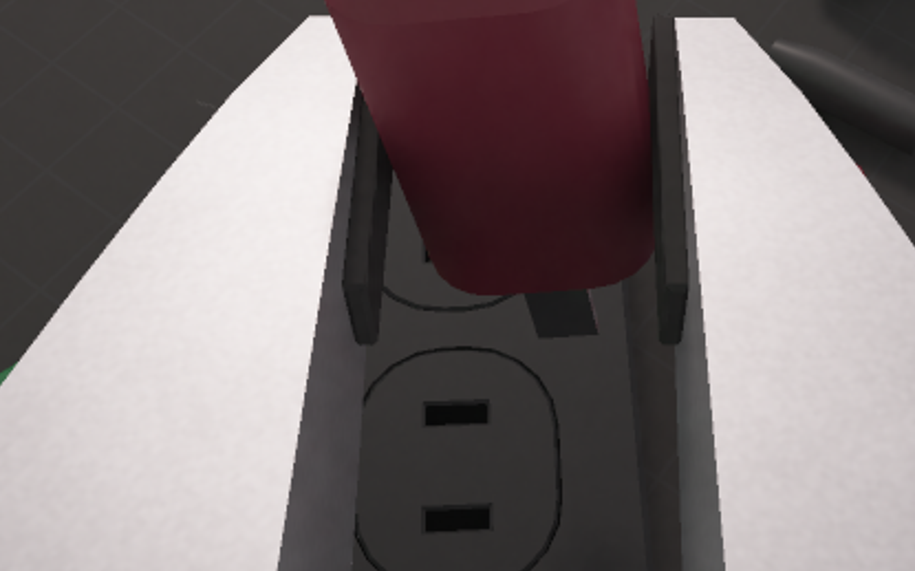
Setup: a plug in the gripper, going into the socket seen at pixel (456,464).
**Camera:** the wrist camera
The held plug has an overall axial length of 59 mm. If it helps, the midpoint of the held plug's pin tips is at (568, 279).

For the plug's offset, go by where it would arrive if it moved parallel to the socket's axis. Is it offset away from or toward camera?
Away
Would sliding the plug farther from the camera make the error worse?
Yes
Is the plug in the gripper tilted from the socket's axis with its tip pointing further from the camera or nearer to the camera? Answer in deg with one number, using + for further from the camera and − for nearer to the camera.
-2
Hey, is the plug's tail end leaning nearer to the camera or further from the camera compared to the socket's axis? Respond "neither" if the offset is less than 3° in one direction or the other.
neither
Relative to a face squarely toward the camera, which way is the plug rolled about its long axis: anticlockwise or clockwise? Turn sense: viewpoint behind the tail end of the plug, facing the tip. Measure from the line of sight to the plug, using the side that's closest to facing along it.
clockwise
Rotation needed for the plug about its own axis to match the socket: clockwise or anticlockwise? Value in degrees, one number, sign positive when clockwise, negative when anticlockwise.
-3
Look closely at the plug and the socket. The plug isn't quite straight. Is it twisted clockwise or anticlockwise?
clockwise
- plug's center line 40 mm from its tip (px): (504, 41)
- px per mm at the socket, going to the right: 8.7
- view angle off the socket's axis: 22°
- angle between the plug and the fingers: 91°
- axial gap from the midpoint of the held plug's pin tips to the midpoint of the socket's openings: 24 mm
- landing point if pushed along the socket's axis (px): (562, 376)
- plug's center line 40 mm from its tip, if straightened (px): (584, 51)
